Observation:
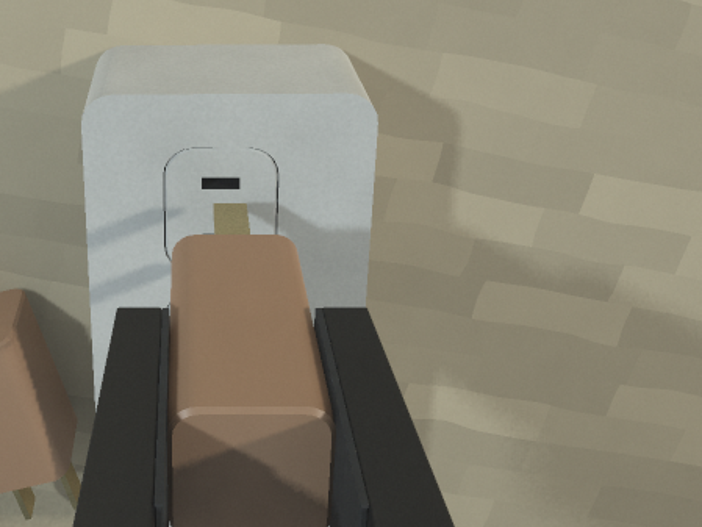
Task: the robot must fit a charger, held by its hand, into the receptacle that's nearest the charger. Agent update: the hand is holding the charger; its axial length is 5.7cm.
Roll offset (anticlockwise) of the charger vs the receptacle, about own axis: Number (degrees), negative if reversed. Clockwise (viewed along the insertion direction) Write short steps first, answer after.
Across its leading end, its midline runs from [213, 234] to [245, 234]
Matched to the receptacle, that would run from [213, 234] to [245, 234]
So it's rolled about 0°
=> 0

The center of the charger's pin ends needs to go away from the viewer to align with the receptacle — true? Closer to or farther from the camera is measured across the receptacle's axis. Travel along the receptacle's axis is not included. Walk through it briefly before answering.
Leading end at [229, 234], receptacle at [220, 211]
Gap along the axis ≈ 6.8 mm
Pushed straight in, it lands at [227, 215]
Its miss has a component of 4.6 px away from the viewer
Scale that way ≈ 4.4 px/mm
Offset = 4.6 / 4.4 = 1.0 mm
=> no

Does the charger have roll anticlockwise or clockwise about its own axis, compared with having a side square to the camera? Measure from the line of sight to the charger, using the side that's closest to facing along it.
clockwise
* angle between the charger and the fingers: 0°
